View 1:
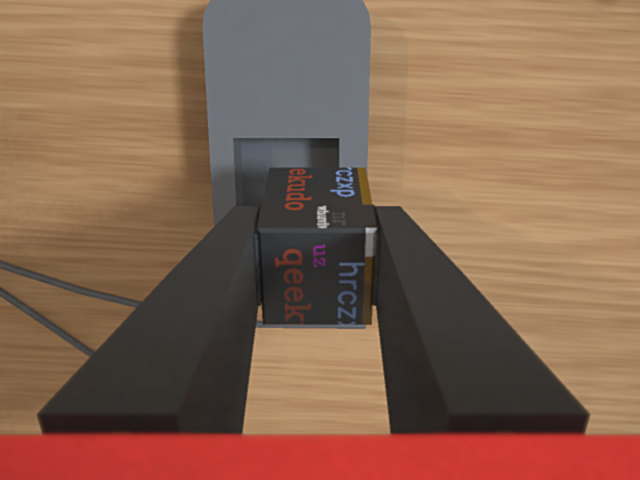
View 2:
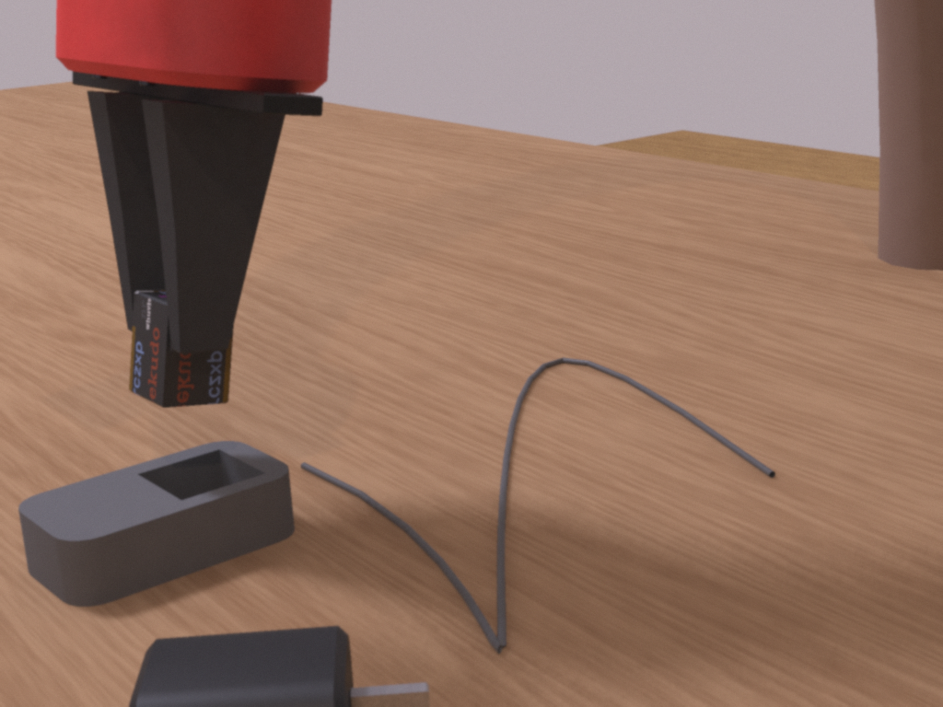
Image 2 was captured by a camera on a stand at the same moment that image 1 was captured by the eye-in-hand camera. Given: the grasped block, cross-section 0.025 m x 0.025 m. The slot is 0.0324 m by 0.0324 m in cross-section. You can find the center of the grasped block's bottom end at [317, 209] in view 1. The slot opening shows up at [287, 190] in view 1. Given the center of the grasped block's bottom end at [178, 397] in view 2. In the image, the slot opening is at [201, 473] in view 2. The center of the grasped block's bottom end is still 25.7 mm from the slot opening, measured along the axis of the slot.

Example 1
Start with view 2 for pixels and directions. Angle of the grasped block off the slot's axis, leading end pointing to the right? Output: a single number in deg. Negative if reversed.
-10
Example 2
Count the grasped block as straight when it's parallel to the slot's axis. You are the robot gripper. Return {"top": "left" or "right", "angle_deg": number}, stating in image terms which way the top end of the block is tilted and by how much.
{"top": "right", "angle_deg": 10}
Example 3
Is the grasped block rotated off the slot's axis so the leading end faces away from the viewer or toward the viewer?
Toward
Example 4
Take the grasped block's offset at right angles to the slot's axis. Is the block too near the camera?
No
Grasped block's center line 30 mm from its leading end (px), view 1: [317, 267]
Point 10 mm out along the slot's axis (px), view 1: [285, 197]
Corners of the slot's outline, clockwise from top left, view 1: [233, 138], [339, 138], [338, 239], [237, 239]
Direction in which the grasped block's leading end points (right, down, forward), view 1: [0.00, -0.48, 0.88]
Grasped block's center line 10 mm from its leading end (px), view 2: [180, 369]
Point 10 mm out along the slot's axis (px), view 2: [198, 446]
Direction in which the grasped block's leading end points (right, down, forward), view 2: [-0.10, 0.98, 0.19]
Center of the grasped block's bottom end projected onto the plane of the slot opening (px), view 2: [186, 466]
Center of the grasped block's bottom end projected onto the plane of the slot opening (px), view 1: [318, 188]
